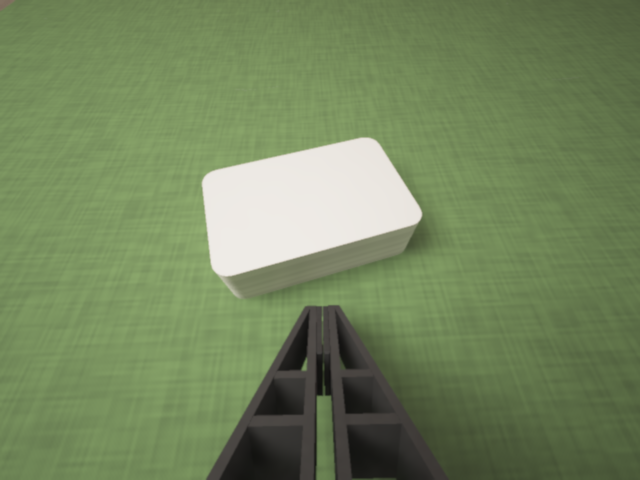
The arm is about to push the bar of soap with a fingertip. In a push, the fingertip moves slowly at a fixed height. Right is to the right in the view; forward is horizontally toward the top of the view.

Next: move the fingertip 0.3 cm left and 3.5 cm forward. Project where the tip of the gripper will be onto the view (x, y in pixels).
(316, 237)

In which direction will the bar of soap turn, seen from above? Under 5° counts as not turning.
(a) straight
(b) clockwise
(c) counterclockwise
a
